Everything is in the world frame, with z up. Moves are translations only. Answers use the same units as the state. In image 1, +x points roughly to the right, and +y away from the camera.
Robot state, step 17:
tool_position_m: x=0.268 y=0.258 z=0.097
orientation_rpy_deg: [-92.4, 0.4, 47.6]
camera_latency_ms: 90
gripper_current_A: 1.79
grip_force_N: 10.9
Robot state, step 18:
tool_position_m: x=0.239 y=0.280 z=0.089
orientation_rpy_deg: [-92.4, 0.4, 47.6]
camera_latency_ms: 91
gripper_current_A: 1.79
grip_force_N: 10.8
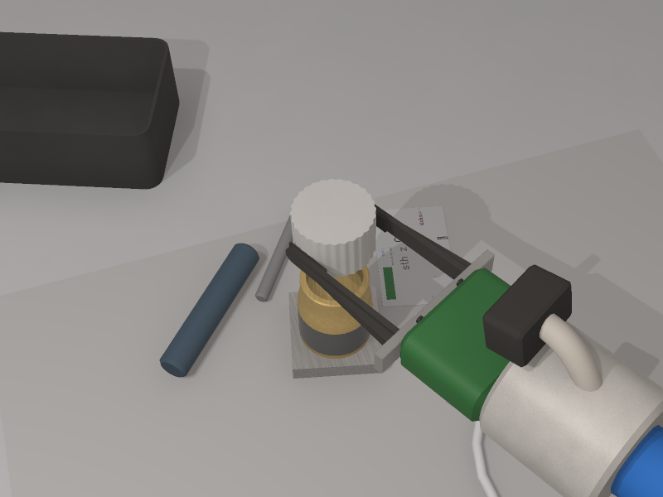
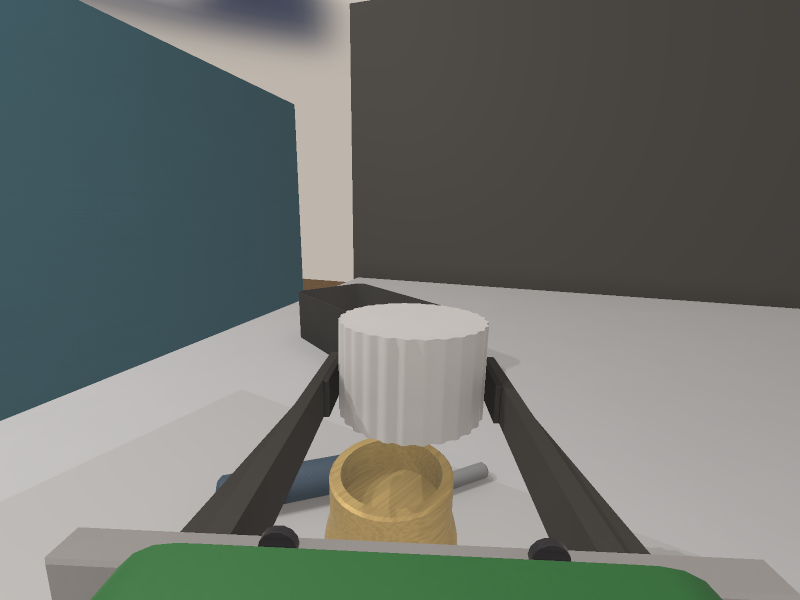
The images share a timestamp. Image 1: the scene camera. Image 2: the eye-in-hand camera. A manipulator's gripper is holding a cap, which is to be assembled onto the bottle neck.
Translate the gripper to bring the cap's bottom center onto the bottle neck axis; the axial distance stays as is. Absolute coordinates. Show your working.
Now at x=0.239 y=0.280 z=0.089
Move by x=0.000 y=-0.008 z=0.000
x: 0.239 + 0.000 = 0.239
y: 0.280 - 0.008 = 0.272
z: 0.089 + 0.000 = 0.089
Final answer: x=0.239 y=0.272 z=0.089

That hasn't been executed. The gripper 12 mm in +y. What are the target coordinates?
x=0.239 y=0.292 z=0.089

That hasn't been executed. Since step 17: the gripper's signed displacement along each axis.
x=-0.029 y=0.022 z=-0.008

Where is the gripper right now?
x=0.239 y=0.280 z=0.089

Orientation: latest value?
[-92.4, 0.4, 47.6]
